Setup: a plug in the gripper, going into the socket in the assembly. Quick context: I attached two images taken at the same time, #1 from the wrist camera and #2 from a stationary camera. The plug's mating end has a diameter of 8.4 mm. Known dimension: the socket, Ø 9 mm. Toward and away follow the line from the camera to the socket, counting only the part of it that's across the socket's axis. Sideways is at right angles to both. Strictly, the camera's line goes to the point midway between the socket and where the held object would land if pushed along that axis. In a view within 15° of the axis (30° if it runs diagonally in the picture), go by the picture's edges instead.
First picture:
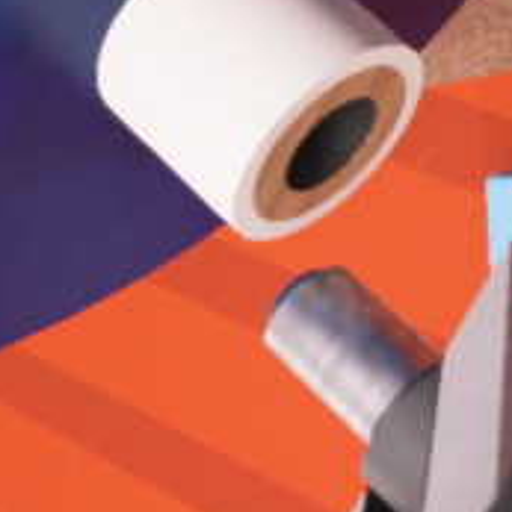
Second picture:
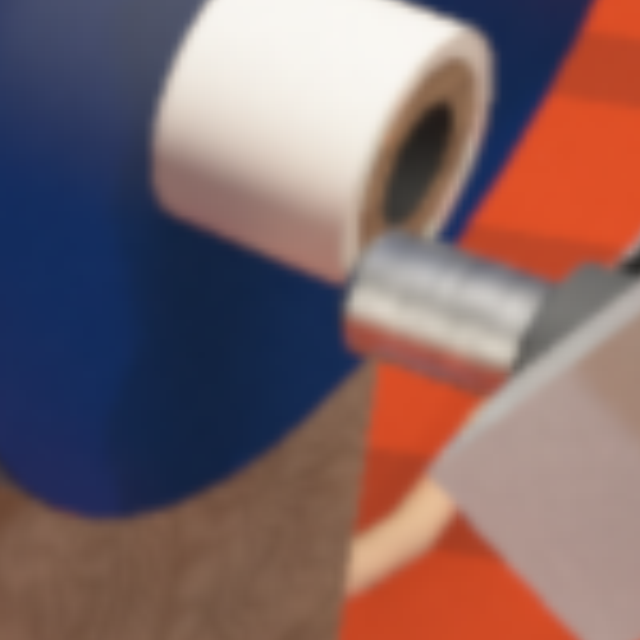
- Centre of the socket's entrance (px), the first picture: [331, 144]
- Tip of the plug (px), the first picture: [297, 297]
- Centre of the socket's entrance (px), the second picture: [417, 163]
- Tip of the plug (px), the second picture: [360, 284]
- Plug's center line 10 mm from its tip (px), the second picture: [500, 333]
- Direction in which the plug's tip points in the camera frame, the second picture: [-0.80, -0.39, 0.46]
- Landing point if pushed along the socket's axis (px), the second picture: [314, 264]
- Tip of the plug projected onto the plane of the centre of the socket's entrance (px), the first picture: [268, 268]
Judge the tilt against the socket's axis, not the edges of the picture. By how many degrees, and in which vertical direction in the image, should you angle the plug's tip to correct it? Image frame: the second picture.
3° up
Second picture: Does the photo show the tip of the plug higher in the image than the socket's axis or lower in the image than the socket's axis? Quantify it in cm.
Lower, 0.85 cm
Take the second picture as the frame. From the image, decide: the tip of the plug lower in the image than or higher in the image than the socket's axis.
Lower
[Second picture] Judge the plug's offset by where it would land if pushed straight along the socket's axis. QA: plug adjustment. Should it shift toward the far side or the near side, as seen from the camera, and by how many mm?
Far side, 9.4 mm
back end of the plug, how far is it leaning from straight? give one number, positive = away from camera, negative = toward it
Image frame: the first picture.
-3°
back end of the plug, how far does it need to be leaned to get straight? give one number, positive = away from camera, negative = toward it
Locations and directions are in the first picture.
+3°
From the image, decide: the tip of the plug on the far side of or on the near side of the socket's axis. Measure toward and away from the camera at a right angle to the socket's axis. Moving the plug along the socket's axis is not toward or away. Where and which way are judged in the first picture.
Far side
